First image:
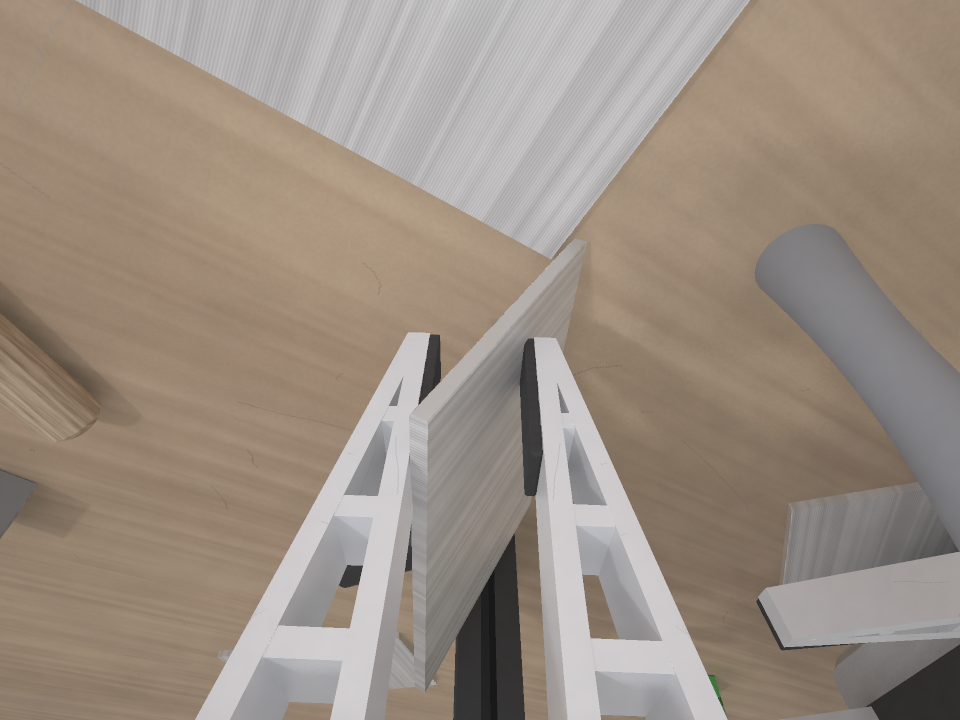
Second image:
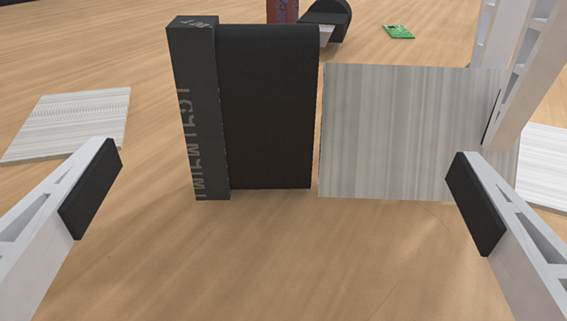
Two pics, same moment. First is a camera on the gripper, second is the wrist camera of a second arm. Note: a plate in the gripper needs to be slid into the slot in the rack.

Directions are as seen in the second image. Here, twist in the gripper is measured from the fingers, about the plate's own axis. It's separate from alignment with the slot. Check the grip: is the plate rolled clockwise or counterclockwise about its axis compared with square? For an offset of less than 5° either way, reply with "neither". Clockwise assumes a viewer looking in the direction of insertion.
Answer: Clockwise
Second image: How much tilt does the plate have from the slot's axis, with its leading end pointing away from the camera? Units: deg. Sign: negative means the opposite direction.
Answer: 1
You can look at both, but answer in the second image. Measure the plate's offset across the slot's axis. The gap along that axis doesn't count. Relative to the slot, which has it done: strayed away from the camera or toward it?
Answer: away
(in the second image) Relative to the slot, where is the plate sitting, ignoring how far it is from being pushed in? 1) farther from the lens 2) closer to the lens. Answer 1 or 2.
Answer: 1
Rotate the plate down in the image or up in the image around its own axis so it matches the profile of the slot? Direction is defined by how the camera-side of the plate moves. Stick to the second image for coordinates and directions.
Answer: Down
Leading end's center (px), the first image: (480, 582)
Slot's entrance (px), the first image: (488, 618)
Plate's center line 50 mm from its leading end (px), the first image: (497, 459)
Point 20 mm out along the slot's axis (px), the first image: (491, 581)
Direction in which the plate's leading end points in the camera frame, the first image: [-0.07, 0.77, 0.63]
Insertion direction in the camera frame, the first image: [-0.03, 0.75, 0.66]
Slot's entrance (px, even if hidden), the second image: (313, 117)
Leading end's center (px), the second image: (320, 130)
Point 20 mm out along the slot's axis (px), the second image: (360, 117)
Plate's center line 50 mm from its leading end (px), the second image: (434, 135)
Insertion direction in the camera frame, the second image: [-1.00, 0.01, -0.02]
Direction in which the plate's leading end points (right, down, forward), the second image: [-1.00, -0.04, -0.01]
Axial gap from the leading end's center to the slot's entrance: 4.0 mm
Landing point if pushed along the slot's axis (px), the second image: (311, 130)
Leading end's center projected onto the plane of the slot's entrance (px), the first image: (480, 590)
